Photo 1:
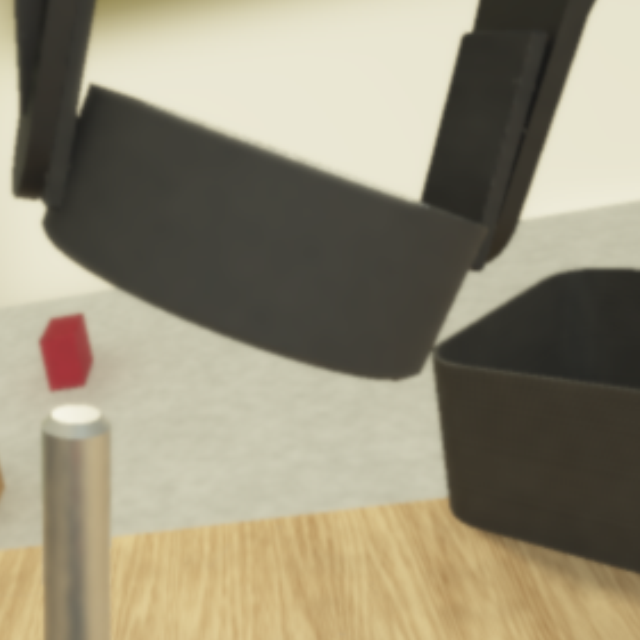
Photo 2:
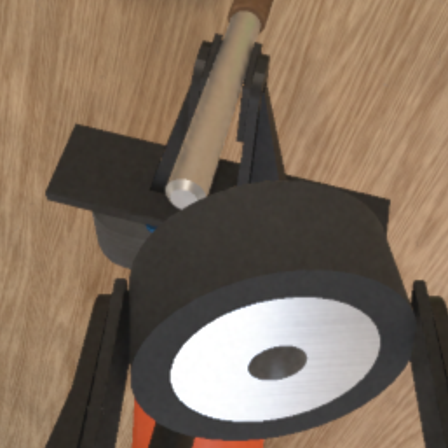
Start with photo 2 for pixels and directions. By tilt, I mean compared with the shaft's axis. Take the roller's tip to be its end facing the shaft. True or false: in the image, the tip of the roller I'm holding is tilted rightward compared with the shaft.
False

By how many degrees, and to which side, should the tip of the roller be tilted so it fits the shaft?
20° to the right

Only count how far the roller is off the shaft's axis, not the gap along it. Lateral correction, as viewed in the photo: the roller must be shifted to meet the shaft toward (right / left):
Left

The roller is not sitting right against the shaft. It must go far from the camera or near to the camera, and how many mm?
Far from the camera, by 4.2 mm.

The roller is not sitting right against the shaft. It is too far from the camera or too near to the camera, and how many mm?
Too near to the camera, by 4.2 mm.

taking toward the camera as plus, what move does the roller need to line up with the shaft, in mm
-4.2 mm
